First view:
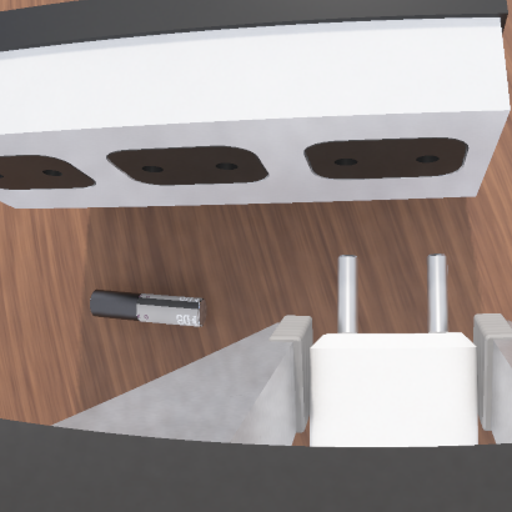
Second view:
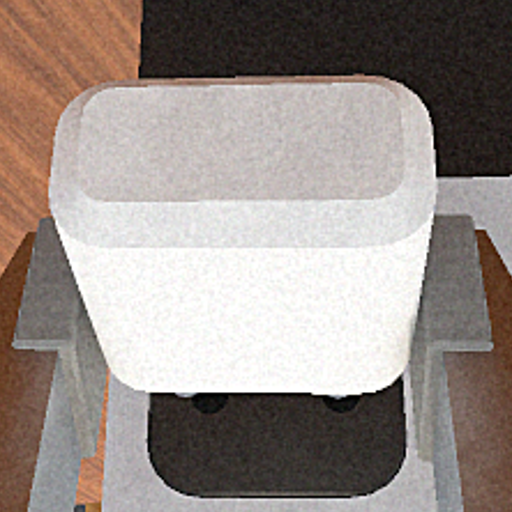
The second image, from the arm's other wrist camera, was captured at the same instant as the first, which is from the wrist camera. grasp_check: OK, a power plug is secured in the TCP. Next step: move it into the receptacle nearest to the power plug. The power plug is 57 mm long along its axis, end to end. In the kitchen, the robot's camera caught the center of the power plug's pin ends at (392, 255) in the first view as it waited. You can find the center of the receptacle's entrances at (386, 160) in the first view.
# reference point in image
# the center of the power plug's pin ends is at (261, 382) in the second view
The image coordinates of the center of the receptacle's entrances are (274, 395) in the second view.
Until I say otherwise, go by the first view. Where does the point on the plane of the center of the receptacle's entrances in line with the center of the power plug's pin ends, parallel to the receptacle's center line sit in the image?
(389, 151)

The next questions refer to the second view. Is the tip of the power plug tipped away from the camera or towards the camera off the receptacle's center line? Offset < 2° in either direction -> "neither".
neither

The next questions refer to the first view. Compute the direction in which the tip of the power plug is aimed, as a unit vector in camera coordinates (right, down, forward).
[0.00, -0.96, 0.28]

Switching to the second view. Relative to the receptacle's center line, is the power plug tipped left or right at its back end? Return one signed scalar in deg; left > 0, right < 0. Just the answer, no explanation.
-1

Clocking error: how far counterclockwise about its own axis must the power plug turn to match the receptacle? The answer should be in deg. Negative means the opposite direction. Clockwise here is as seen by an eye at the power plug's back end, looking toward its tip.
+1

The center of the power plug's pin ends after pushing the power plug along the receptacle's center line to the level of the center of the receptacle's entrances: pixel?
(270, 439)

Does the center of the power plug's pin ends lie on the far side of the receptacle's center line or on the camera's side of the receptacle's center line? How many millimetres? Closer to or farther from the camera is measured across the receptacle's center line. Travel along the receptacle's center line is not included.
6 mm to the camera's side

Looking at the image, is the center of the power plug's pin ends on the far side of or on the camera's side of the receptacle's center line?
Camera's side

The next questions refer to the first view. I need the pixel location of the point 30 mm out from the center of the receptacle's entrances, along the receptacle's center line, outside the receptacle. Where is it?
(390, 289)

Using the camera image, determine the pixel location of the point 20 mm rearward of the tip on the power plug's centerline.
(393, 349)

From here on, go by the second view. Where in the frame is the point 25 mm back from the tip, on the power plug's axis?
(253, 297)

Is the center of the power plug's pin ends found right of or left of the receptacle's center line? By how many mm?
2 mm left

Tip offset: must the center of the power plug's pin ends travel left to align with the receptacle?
No

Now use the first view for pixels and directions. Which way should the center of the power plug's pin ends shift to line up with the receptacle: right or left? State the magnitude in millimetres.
1 mm left
